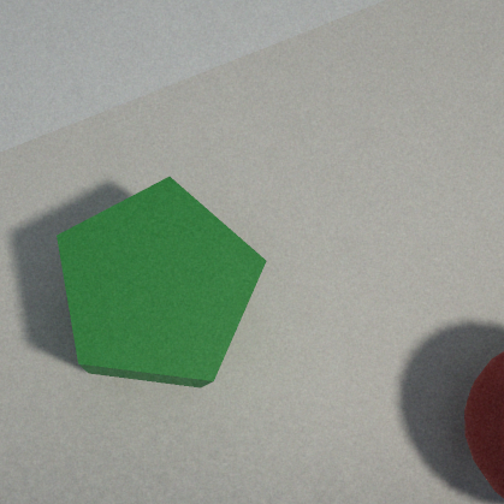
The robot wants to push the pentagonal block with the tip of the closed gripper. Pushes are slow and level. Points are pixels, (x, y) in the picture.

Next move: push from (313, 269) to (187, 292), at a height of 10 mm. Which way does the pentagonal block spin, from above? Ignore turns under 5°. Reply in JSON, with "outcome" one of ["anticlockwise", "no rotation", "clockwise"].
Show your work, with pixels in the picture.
In the picture, it goes mostly left.
The center of mass is at (155, 293). Projected to the push's height, it's at (154, 299).
The push's line passes through the center of mass.
Pushing left, through the center of mass, slides it with almost no turn.
Answer: {"outcome": "no rotation"}
